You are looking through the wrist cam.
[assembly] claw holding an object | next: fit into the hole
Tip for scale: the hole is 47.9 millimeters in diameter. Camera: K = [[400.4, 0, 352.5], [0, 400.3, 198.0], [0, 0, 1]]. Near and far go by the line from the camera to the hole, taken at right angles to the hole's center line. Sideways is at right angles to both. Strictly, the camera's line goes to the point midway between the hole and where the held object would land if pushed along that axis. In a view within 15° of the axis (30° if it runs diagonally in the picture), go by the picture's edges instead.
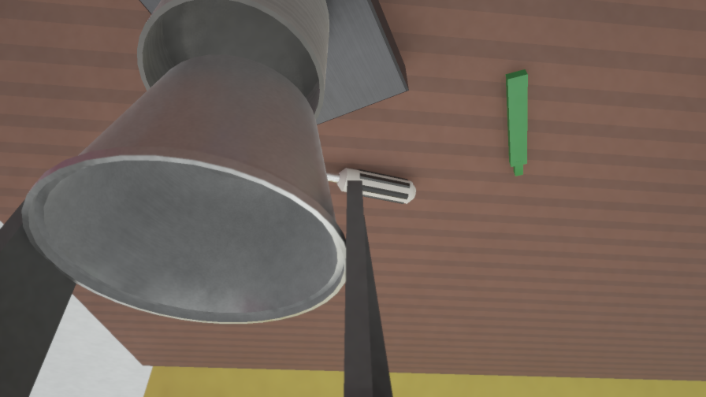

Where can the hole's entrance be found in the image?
(234, 85)
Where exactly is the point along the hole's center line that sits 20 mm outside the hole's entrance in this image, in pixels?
(219, 133)
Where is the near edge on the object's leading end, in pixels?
(258, 62)
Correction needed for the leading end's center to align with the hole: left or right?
Left
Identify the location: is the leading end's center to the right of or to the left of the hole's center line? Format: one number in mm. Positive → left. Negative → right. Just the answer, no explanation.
-4.1
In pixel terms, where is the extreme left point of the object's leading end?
(154, 98)
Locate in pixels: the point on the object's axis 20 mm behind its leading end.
(223, 179)
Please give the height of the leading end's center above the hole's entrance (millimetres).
9.1 mm
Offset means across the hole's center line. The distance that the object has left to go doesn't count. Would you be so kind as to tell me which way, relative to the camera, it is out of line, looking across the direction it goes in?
Away from the camera
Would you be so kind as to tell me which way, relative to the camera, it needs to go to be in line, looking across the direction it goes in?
Toward the camera
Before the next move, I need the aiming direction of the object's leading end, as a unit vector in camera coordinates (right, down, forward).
[0.00, -0.77, 0.64]
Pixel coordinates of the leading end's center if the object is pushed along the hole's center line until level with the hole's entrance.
(243, 106)
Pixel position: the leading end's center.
(238, 126)
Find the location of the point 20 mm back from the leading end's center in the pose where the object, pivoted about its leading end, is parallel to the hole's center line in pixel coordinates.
(223, 179)
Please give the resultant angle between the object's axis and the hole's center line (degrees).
0.0°
